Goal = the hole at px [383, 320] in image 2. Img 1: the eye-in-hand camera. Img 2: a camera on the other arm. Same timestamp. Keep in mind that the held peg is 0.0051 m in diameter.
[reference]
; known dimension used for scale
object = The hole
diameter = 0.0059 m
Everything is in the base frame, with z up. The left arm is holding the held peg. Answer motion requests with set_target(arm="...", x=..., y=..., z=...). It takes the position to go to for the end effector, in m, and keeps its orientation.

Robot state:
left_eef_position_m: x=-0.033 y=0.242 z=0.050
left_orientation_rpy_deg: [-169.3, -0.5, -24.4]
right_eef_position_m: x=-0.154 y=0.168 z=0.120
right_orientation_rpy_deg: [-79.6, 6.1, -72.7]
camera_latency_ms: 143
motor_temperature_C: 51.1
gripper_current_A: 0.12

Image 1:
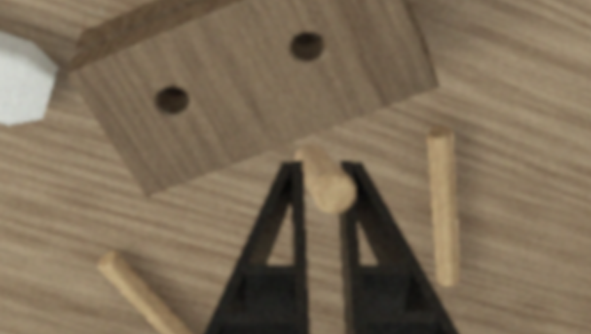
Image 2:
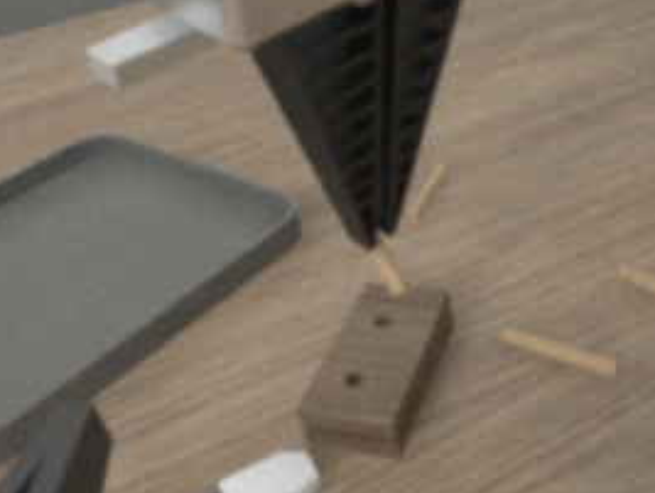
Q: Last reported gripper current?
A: 0.12 A
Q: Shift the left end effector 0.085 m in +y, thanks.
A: set_target(arm="left", x=-0.033, y=0.327, z=0.050)
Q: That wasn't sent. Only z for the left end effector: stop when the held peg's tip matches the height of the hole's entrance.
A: set_target(arm="left", x=-0.033, y=0.242, z=0.033)
